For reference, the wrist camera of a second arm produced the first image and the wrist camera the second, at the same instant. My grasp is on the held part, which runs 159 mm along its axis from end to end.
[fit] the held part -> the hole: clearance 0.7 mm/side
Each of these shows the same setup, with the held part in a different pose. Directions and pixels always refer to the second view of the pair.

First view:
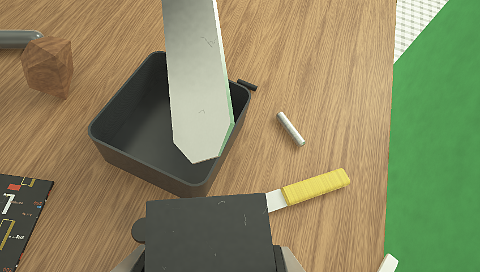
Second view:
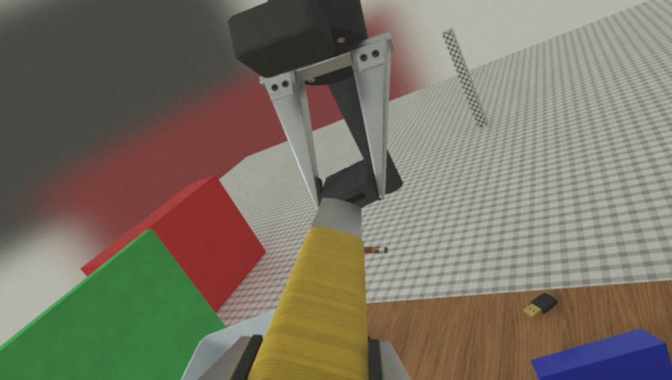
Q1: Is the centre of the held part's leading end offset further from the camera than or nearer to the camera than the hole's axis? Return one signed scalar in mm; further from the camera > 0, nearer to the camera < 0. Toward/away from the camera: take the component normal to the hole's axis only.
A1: -4.4
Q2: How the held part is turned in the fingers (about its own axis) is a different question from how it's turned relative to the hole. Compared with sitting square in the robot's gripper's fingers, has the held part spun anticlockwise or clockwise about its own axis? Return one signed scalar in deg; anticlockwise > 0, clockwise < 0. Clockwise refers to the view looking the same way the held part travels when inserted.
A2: -14
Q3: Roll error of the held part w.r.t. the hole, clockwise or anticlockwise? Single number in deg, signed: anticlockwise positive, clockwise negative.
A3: -42
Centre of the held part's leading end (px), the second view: x=342, y=201

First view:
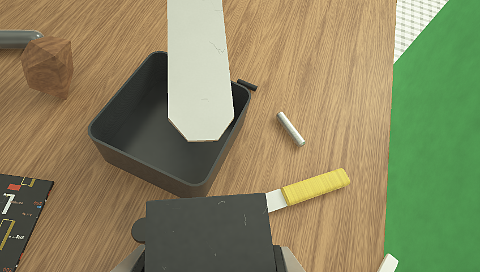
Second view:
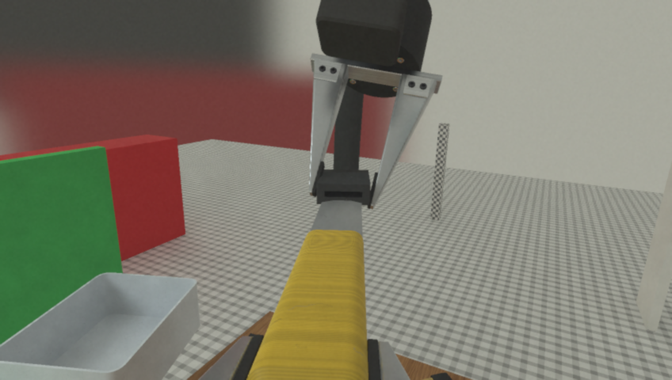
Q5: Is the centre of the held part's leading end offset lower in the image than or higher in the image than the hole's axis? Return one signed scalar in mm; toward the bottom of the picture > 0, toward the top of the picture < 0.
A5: 0.0
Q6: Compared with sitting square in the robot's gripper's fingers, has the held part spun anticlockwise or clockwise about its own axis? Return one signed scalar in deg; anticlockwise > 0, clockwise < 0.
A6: 0
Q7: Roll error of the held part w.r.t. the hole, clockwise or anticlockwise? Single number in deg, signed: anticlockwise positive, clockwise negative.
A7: 0
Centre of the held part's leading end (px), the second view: x=342, y=201

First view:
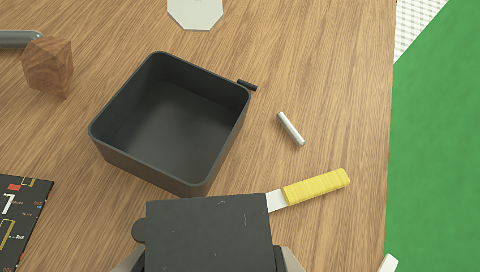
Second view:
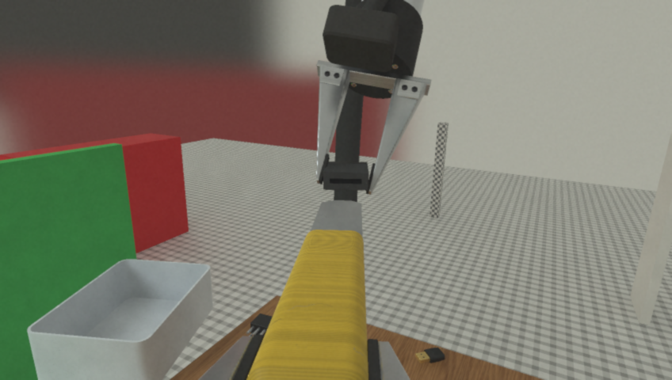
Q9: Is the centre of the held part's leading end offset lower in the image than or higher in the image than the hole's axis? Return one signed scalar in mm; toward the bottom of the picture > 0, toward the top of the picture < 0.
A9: -0.1
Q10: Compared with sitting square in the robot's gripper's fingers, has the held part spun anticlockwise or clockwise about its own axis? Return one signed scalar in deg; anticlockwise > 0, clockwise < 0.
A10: 0
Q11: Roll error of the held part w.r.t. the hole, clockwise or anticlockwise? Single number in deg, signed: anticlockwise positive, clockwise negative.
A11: 0
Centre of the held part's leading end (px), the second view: x=342, y=201

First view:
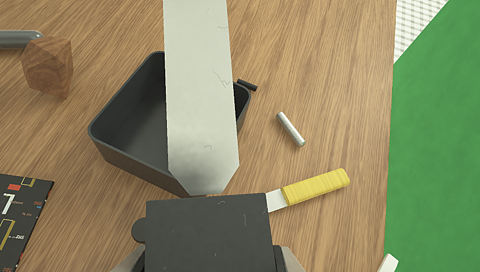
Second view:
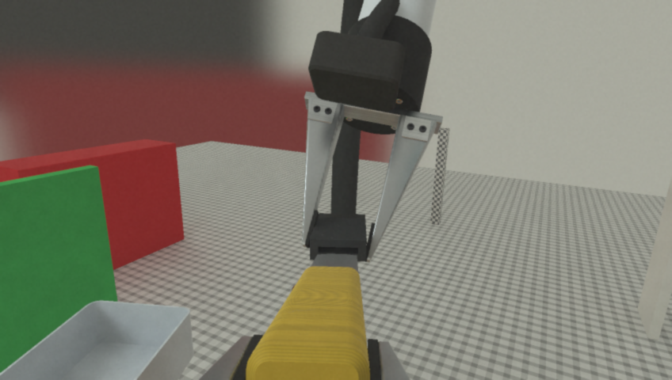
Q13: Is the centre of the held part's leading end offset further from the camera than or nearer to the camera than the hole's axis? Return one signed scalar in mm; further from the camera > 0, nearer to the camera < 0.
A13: 1.9
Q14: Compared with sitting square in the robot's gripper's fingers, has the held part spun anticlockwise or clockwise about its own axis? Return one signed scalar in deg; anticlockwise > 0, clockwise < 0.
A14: 0
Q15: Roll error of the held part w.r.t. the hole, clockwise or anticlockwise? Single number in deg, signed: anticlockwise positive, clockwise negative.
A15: 0
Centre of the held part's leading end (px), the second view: x=337, y=254
